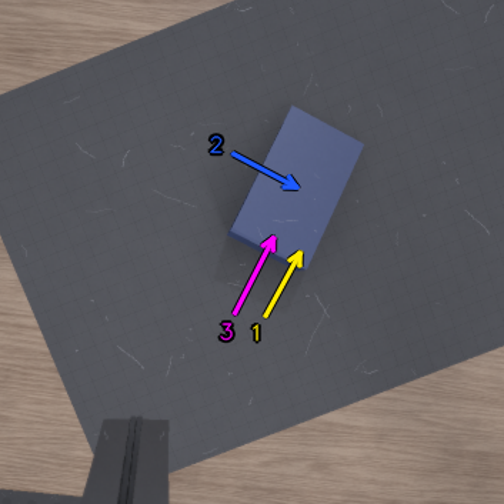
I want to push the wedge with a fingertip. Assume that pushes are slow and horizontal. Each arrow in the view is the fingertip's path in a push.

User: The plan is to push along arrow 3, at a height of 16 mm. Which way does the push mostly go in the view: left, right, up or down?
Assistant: up

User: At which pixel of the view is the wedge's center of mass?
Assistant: (288, 204)

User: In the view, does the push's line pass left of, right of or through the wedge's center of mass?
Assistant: Through it

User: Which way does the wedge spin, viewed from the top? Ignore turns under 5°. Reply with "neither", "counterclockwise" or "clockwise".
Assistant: neither
